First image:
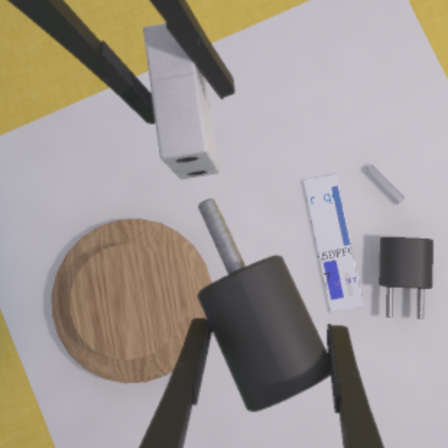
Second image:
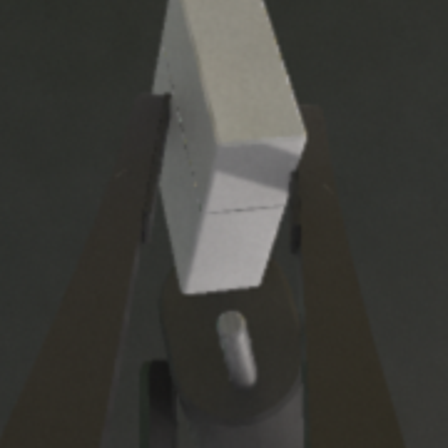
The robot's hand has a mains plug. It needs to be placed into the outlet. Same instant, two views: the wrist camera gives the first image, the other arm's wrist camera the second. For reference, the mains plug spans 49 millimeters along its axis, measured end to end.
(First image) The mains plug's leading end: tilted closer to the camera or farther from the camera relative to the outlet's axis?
Farther
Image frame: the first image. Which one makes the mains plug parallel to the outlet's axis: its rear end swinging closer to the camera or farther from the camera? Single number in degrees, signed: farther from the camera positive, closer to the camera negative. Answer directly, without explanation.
3
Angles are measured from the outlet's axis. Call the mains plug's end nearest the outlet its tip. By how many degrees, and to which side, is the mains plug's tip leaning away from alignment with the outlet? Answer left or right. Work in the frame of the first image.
16 degrees, left
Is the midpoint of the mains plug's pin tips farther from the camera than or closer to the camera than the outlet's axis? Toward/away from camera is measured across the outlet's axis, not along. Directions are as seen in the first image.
Closer
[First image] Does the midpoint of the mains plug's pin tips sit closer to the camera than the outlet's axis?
Yes
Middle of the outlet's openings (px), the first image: (192, 166)
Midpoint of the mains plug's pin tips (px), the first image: (209, 207)
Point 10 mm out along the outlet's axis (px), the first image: (197, 203)
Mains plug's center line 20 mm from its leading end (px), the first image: (241, 279)
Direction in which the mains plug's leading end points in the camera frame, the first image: [-0.42, -0.89, 0.19]
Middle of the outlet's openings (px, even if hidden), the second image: (200, 199)
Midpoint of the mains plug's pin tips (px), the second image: (215, 267)
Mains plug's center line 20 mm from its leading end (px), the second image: (231, 329)
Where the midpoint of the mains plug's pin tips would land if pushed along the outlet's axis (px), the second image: (227, 222)
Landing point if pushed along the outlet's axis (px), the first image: (202, 161)
